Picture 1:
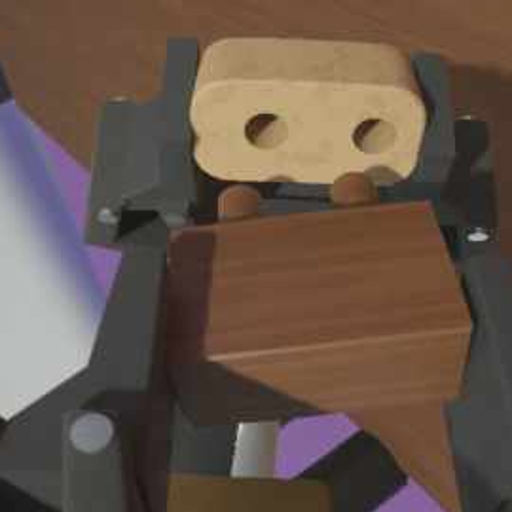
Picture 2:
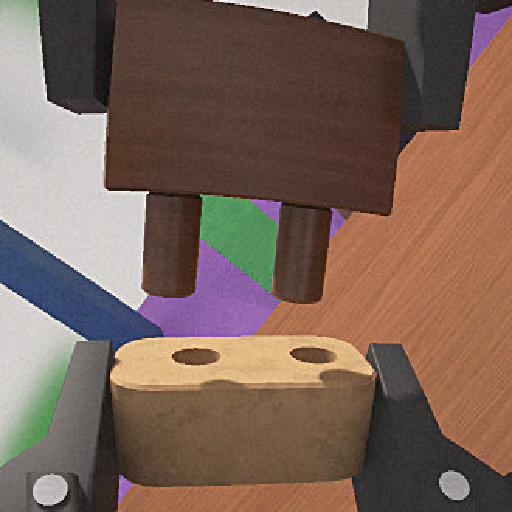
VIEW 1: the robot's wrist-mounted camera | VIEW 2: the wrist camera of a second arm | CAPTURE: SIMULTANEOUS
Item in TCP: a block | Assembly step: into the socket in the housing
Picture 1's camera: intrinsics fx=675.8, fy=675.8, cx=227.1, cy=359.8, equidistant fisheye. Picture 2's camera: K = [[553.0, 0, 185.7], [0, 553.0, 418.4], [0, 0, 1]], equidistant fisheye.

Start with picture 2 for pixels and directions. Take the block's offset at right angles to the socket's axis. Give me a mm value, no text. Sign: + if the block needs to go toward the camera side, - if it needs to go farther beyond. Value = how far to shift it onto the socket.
-6
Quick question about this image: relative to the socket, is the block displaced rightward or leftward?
It's displaced leftward.
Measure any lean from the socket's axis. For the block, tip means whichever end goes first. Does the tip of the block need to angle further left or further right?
Further right
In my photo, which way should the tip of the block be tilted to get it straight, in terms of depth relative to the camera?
Away from the camera
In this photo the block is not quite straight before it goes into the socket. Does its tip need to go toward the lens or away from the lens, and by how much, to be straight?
Away from the lens, 3°
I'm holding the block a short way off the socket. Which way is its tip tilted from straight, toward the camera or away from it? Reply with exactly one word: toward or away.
toward
